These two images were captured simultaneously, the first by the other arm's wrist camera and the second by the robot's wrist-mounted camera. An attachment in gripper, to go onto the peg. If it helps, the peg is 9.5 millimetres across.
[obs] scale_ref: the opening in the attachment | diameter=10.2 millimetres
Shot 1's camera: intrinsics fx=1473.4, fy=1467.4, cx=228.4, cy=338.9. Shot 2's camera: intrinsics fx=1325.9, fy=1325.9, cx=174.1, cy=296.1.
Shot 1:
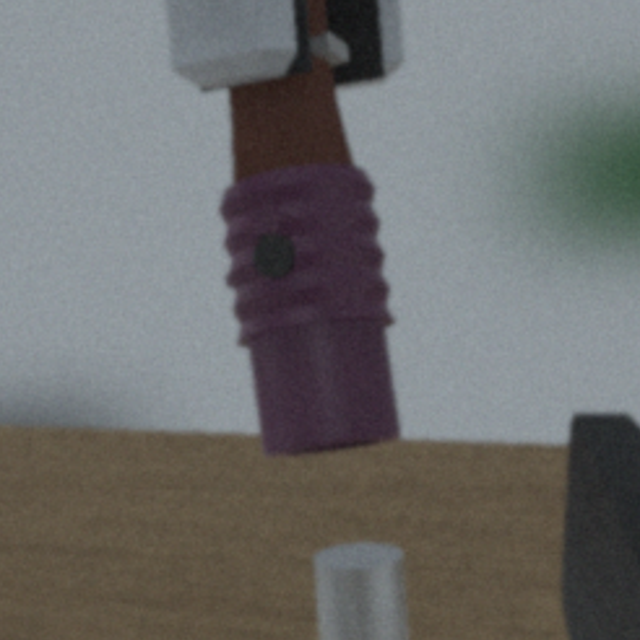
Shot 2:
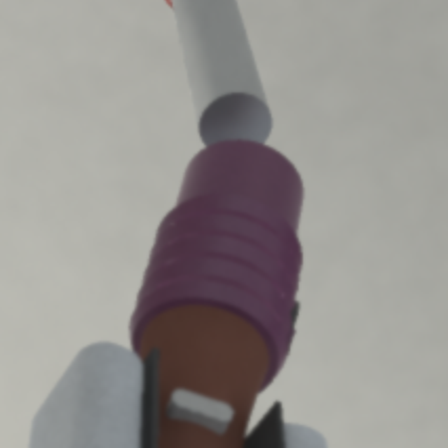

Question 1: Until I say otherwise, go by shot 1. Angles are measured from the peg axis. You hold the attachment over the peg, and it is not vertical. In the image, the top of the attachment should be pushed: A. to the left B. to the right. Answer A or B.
B

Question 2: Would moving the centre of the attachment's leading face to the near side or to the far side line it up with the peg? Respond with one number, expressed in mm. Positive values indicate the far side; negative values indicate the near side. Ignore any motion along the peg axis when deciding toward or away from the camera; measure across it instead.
-0.6

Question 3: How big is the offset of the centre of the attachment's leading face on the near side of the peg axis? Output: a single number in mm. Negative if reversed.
-0.6

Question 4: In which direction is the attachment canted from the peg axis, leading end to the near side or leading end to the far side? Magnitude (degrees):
16° to the near side

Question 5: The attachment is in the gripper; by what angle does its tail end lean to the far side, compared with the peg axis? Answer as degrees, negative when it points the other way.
16
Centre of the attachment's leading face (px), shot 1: [332, 447]
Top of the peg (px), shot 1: [358, 555]
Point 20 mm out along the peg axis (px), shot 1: [345, 371]
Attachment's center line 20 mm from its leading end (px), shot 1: [306, 264]
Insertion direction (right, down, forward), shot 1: [0.08, 0.99, 0.14]
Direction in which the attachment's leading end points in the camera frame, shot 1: [0.13, 0.98, -0.14]
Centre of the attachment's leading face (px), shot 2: [243, 188]
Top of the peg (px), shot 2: [235, 125]
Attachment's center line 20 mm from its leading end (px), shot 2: [217, 297]
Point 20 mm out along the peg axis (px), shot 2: [257, 211]
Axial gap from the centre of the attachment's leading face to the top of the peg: 11.8 mm
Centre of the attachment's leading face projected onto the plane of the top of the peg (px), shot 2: [231, 139]
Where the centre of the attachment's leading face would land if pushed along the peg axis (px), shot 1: [340, 555]

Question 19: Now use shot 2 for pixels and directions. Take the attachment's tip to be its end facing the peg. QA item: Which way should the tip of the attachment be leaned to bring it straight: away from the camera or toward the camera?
The tip should be leaned 2° away from the camera.

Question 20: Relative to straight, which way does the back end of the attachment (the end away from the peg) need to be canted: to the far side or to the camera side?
Camera side
